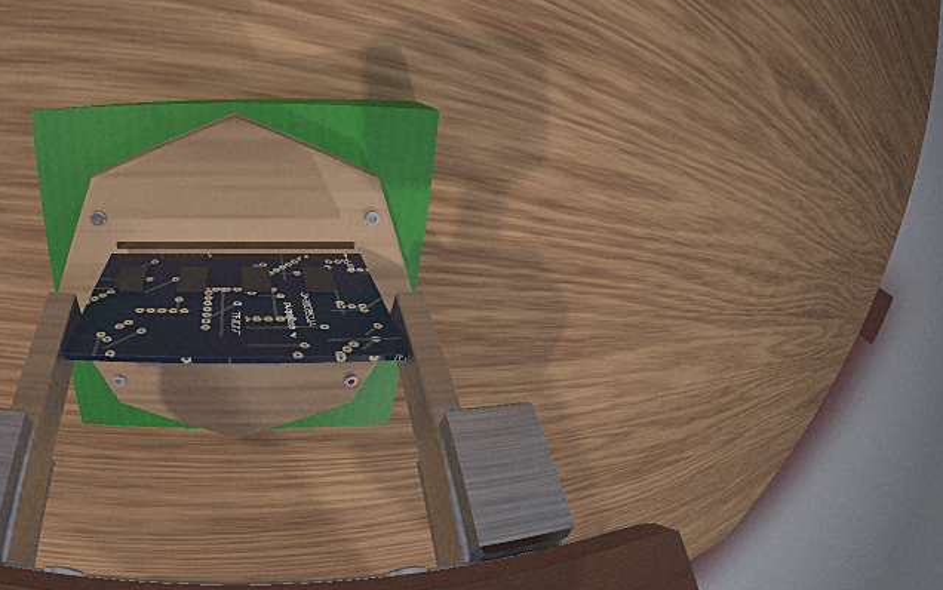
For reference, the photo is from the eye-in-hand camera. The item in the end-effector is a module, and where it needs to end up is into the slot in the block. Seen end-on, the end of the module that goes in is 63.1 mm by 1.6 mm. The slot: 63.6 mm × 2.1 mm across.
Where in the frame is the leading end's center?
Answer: (235, 255)
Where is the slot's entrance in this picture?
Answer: (235, 245)
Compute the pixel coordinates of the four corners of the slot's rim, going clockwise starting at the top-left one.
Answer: (118, 241), (353, 241), (352, 248), (119, 248)
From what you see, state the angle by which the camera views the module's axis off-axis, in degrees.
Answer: 25.0
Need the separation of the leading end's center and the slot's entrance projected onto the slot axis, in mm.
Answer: 7
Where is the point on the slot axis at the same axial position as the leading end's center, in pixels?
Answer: (235, 256)
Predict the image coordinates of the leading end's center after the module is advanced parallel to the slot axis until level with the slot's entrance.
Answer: (235, 244)
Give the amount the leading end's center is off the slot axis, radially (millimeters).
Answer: 0
